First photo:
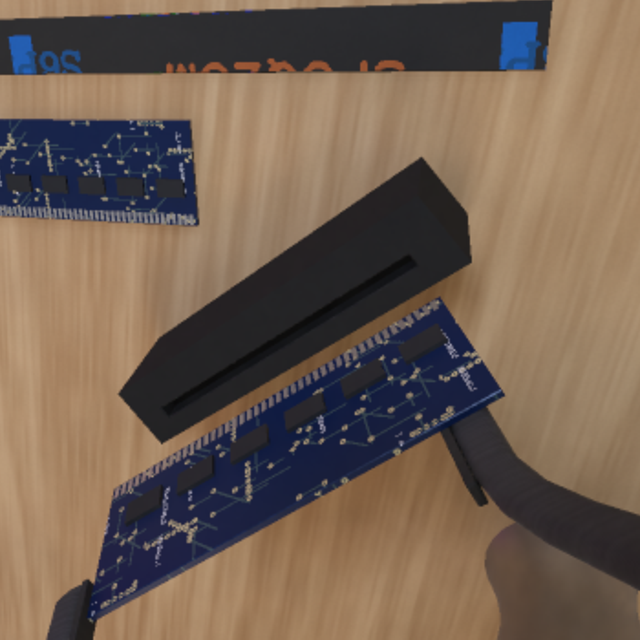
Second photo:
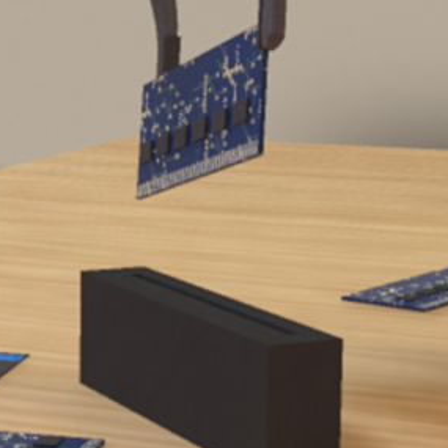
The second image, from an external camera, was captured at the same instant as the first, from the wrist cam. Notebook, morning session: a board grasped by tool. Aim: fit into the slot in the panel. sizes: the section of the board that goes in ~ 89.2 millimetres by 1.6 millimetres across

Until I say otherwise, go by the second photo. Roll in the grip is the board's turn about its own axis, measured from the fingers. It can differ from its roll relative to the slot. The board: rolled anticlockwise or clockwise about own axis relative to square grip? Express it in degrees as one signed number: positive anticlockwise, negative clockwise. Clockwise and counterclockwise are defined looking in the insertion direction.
3
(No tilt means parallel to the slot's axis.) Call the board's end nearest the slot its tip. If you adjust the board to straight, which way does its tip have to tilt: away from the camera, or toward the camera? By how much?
Away from the camera, 17 degrees
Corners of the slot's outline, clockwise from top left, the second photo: (131, 274), (142, 273), (301, 333), (288, 334)
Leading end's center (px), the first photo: (270, 399)
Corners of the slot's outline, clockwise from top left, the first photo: (161, 408), (407, 255), (416, 266), (169, 416)
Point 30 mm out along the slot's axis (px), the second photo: (210, 191)
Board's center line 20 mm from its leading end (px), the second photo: (198, 108)
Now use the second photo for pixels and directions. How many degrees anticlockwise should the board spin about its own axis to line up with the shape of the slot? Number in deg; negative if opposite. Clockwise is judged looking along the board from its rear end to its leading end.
6
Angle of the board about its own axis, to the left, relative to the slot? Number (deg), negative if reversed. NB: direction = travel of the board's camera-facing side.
6
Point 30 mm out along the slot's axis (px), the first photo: (247, 410)
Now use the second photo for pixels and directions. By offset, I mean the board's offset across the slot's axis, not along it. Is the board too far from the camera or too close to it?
Too far from the camera, by 7.1 mm.
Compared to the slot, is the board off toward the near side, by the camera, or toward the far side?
Toward the far side, 7.1 mm.
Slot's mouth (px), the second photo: (209, 301)
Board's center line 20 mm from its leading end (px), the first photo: (276, 458)
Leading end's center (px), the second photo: (194, 179)
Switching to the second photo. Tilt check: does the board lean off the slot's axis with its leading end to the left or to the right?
Left
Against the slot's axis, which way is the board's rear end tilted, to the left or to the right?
Right
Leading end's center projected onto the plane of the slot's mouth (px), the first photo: (297, 328)
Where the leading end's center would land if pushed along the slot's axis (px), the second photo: (192, 296)
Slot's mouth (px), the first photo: (275, 344)
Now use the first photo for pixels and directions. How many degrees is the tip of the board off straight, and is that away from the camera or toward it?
7°, away from the camera
